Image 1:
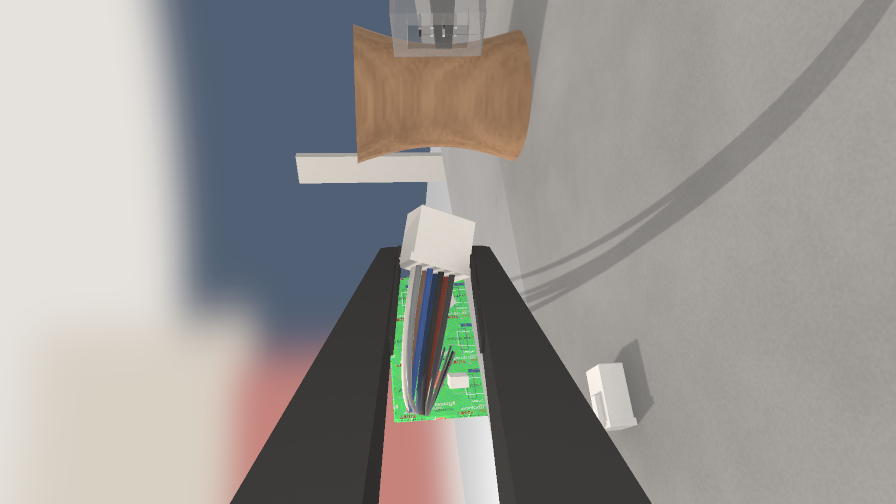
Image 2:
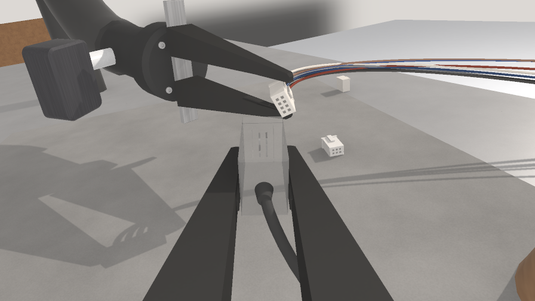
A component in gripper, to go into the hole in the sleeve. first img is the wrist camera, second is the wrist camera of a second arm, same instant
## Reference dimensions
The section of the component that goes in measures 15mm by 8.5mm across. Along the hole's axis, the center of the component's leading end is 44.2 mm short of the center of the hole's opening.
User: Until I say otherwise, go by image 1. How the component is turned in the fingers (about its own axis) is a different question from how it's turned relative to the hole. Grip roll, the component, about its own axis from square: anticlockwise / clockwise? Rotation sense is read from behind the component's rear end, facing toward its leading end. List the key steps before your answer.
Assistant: Across its leading end, its midline runs from [414, 208] to [467, 225]
Square in the fingers, that would run from [412, 213] to [471, 221]
So it's rolled about 27° clockwise
=> clockwise
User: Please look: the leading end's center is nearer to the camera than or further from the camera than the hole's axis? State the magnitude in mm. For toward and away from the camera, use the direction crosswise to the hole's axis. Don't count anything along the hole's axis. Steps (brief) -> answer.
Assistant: Image 1: leading end at [441, 217], hole at [437, 37]
Image 2: leading end at [283, 104], hole at [263, 140]
Let g be the gap along the axis, d the offset away from image 1's camera, and s the offset to the right in image 1
s ≈ 0.0 mm
In image 1 it looks 42.2 mm out along the axis: 0.79 g + 0.61 d = 42.2
In image 2 it looks 11.7 mm across the axis (right is positive): 1.0 d - 0.01 s = 11.7
Solving: g = 44.4 mm, d = 11.7 mm
=> further, 11.7 mm
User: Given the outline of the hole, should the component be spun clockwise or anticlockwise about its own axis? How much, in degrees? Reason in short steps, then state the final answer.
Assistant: Across its leading end, its midline runs from [414, 208] to [467, 225]
Matched to the hole, that would run from [412, 213] to [471, 221]
So it's rolled about 27° clockwise
=> anticlockwise, 27°
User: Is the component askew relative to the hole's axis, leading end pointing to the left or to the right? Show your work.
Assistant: Leading end at [441, 217]
10 mm back along its center line: [435, 254]
If it were straight, that would be at [442, 255]
The difference has a component of 6.7 px to the left
At about 4.06 px/mm, that's 6.7 / 4.06 = 1.7 mm
Its rear end leans asin(1.7 / 10) = 10° that way, so its leading end points to the right
=> right
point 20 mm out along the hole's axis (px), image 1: [439, 107]
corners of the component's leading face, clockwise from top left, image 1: [407, 212], [422, 203], [475, 221], [459, 229]
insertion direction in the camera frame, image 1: [-0.02, -0.96, 0.28]
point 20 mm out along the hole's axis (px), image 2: [262, 122]
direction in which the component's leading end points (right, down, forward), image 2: [0.03, 0.62, -0.79]
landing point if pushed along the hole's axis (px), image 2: [289, 140]
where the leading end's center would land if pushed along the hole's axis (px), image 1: [438, 65]
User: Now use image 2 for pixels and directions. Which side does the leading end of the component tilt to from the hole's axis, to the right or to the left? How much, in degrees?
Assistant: 0°
